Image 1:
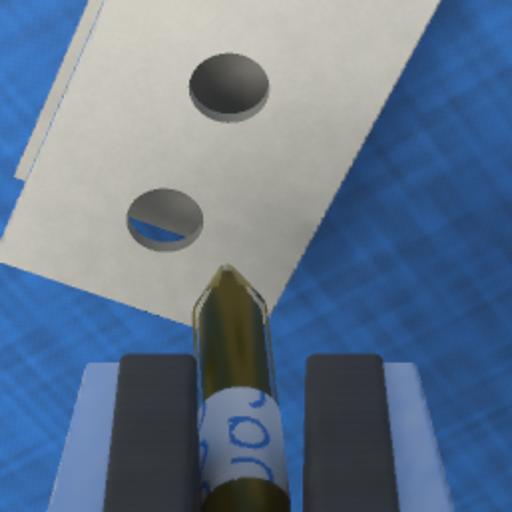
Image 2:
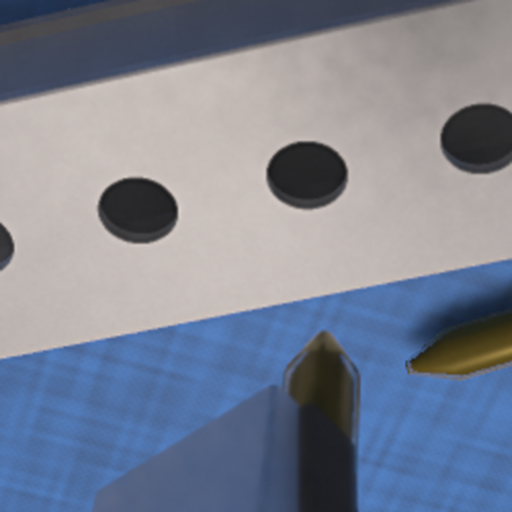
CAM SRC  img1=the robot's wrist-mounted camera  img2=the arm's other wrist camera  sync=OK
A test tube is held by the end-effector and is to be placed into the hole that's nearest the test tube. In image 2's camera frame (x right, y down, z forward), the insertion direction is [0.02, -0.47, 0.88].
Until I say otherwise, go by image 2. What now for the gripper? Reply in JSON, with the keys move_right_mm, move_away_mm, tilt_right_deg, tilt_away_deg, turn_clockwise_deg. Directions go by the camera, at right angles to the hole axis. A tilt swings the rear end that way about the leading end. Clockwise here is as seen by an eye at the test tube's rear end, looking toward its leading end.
{"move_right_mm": -2.4, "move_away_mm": 2.1, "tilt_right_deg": 2, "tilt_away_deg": 3, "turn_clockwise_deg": 0}
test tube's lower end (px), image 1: [226, 271]
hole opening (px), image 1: [229, 88]
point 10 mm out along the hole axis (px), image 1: [228, 128]
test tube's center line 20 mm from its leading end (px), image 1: [236, 392]
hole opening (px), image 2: [307, 175]
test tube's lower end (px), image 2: [324, 338]
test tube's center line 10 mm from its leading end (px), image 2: [320, 395]
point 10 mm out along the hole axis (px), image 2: [306, 219]
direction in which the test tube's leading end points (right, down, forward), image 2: [0.06, -0.42, 0.90]
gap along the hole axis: 36 mm
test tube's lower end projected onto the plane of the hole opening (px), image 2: [325, 163]
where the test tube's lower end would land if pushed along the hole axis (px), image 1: [230, 108]
